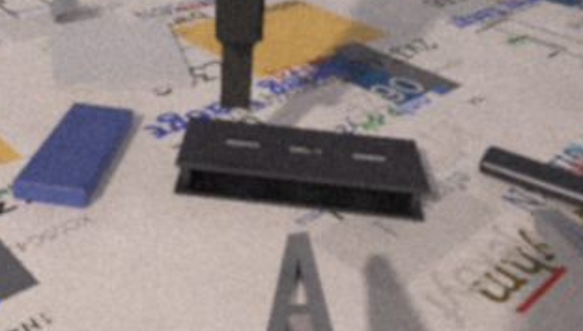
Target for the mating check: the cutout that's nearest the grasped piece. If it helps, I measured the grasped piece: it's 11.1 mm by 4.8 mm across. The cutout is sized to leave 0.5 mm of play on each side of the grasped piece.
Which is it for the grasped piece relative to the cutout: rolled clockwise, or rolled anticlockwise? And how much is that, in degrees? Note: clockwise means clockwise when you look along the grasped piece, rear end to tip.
Hard to tell from this view: somewhere between 20.0° clockwise and 9.0° anticlockwise. I'd look again from closer, or from another side.

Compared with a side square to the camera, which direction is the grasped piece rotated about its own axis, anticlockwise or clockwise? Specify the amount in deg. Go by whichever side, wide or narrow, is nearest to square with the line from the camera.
Hard to tell from this view: somewhere between 12.0° clockwise and 17.0° anticlockwise. I'd look again from closer, or from another side.

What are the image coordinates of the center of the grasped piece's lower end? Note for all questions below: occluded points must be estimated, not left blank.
(235, 106)

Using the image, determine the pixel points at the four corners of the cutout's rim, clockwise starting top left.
(227, 136), (259, 139), (258, 147), (225, 143)

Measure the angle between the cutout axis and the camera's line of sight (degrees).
60.1

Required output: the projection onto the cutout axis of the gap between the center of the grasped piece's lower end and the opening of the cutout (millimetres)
14

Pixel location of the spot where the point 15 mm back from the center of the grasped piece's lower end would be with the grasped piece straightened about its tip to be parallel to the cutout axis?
(238, 68)

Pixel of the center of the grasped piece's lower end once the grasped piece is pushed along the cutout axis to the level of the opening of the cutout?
(232, 139)
